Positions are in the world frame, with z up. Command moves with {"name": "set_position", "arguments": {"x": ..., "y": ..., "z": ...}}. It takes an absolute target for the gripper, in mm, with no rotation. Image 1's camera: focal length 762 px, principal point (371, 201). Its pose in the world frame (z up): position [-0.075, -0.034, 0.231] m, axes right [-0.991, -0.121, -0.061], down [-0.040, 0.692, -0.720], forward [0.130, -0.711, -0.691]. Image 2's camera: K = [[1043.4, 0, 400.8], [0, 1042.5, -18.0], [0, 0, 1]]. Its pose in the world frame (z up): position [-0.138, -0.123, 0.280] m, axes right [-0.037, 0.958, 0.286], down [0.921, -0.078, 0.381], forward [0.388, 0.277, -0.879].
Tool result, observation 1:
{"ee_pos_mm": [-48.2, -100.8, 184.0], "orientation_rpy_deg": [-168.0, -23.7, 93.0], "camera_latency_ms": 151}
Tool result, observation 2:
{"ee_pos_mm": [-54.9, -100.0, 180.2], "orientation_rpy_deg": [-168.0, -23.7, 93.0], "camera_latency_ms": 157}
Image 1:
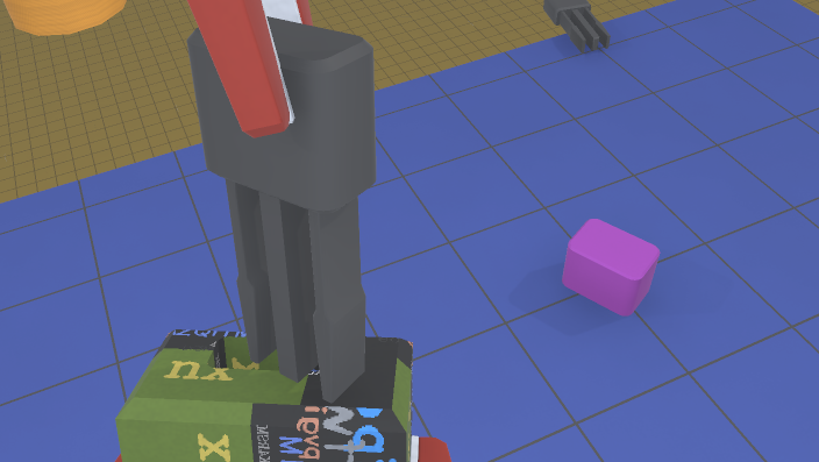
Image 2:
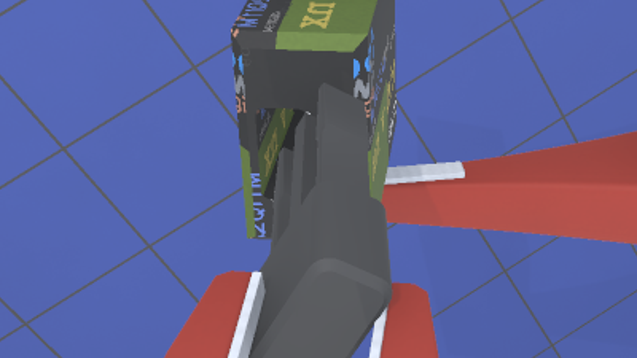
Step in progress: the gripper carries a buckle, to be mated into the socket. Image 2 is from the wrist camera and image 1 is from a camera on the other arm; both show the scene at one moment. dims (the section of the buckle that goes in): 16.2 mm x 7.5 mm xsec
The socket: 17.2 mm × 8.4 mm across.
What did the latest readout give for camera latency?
157 ms
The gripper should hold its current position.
{"name": "set_position", "arguments": {"x": -54.9, "y": -100.0, "z": 180.2}}
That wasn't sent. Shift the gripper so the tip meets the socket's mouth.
{"name": "set_position", "arguments": {"x": -47.6, "y": -105.0, "z": 174.9}}
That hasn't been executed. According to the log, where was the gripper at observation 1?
[-48.2, -100.8, 184.0]
